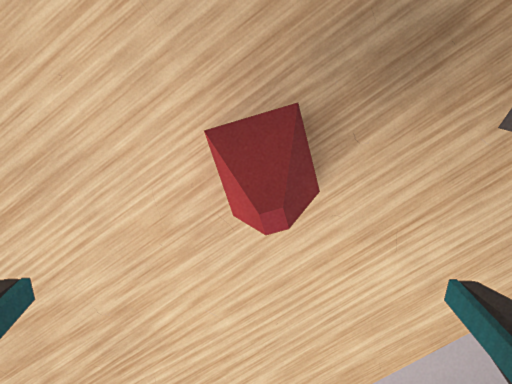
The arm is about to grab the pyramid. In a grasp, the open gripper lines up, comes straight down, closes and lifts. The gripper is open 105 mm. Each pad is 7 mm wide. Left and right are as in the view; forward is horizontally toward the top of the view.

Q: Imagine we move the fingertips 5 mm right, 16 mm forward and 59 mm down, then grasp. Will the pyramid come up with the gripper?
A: No
